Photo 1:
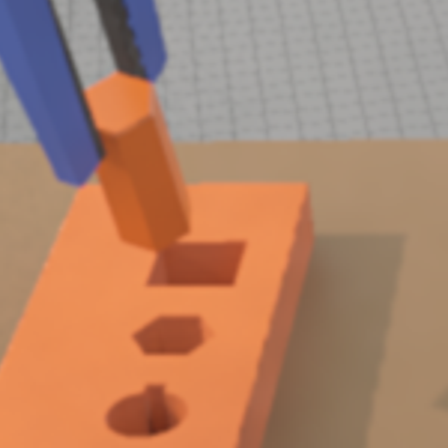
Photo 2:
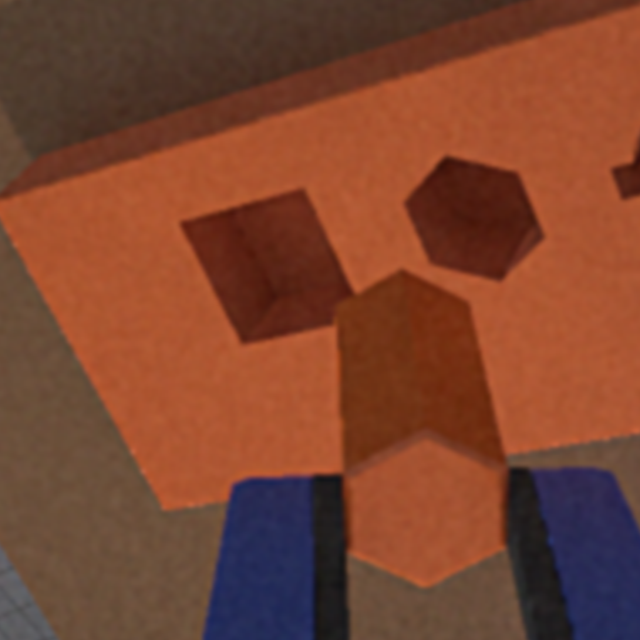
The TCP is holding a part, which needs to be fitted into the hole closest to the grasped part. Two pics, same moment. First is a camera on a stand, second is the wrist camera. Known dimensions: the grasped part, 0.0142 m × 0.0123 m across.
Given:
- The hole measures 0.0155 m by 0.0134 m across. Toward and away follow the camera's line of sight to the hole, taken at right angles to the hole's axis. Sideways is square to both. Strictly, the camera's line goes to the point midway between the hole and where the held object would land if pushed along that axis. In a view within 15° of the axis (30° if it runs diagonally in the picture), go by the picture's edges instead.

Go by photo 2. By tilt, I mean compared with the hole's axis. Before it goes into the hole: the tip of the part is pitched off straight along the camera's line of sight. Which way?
Away from the lens
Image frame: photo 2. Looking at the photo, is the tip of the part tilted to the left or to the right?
To the left.
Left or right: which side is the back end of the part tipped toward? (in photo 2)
Right
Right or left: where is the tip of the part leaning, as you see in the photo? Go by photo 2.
left
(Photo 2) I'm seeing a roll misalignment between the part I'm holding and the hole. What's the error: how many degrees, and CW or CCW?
23° CW
